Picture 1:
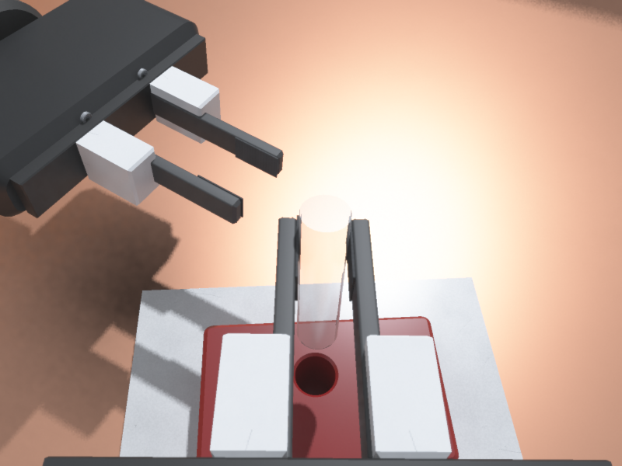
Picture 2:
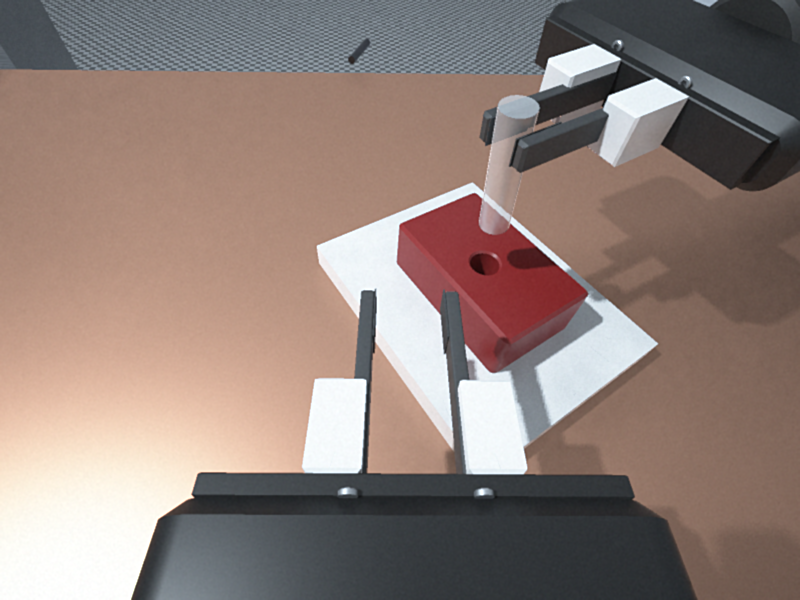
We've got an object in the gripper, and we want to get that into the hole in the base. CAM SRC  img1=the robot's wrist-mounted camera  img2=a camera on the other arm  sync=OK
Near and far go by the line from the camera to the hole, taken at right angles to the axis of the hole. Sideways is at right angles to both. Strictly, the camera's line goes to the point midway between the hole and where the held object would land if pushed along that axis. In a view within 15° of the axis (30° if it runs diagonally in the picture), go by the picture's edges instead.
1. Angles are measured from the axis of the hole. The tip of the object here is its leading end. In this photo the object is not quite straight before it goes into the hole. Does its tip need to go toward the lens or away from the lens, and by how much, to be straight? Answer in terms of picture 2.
Toward the lens, 5.3°
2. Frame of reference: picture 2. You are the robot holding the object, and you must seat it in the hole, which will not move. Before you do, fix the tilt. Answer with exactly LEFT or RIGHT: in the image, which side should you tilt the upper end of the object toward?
RIGHT
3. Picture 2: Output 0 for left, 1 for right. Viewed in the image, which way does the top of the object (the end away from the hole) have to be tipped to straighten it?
1
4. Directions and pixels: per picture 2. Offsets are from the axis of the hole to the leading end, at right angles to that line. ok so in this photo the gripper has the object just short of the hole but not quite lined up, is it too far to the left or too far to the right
too far to the left
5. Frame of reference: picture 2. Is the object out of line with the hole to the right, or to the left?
left
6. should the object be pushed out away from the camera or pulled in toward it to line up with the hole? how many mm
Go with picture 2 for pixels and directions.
pushed out away from the camera, 3.1 mm
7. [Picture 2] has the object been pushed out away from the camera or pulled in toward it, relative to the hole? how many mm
pulled in toward the camera, 3.1 mm
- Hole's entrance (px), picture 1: (315, 374)
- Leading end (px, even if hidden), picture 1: (317, 333)
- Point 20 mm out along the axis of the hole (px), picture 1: (317, 353)
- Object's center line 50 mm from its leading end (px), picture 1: (323, 236)
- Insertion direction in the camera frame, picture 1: [-0.03, 0.59, 0.81]
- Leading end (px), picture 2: (493, 224)
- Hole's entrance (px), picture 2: (485, 262)
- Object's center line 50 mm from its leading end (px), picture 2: (513, 130)
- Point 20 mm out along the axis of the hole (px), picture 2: (494, 235)
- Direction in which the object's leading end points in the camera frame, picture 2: [0.05, 0.54, 0.84]
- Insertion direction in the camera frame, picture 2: [-0.06, 0.59, 0.80]
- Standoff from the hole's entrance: 29.4 mm
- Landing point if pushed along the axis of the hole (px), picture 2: (480, 265)
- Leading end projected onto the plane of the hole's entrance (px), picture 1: (314, 365)
